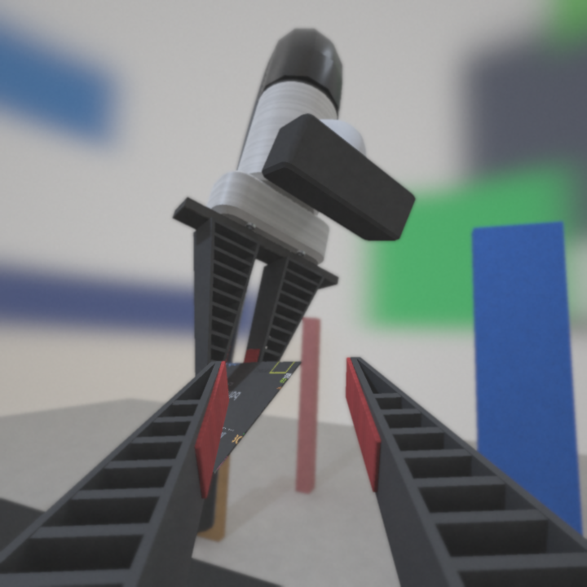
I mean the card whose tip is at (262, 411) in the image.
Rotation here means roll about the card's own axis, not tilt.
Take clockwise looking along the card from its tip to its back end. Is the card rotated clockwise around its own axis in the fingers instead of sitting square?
Yes
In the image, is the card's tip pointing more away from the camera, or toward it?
Toward
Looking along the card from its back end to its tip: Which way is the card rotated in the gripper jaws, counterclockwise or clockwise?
Counterclockwise
